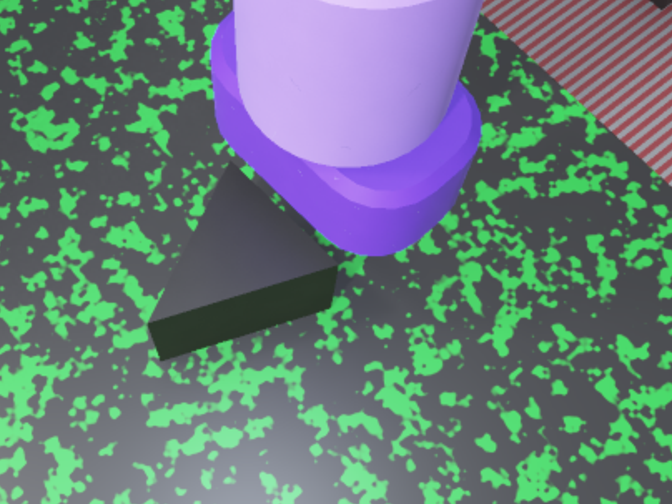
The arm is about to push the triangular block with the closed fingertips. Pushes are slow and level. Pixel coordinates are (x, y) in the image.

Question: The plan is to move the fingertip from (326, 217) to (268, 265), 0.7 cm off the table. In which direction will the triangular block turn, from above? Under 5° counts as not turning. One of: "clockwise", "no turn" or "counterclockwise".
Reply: no turn
